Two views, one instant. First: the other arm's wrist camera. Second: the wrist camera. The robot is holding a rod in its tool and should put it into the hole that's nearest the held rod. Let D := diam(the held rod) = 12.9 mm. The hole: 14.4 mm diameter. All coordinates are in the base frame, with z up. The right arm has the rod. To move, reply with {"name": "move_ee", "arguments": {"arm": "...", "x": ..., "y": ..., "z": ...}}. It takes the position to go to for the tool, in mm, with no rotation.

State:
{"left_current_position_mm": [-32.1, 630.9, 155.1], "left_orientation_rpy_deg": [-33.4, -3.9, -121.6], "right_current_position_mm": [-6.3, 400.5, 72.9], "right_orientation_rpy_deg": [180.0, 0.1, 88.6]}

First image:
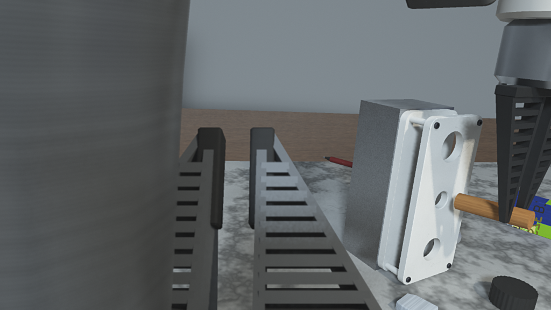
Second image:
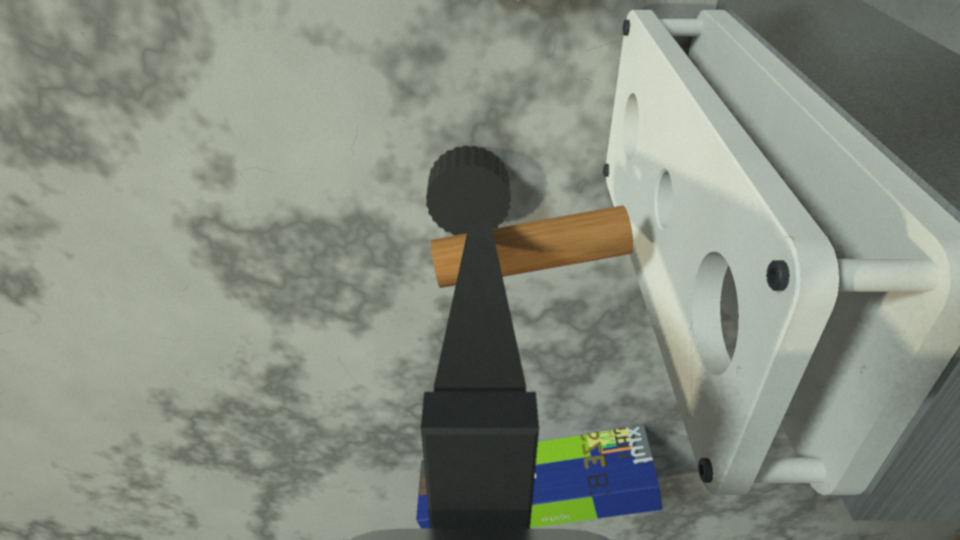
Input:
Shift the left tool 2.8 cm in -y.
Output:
{"name": "move_ee", "arguments": {"arm": "left", "x": -32.1, "y": 602.9, "z": 155.1}}
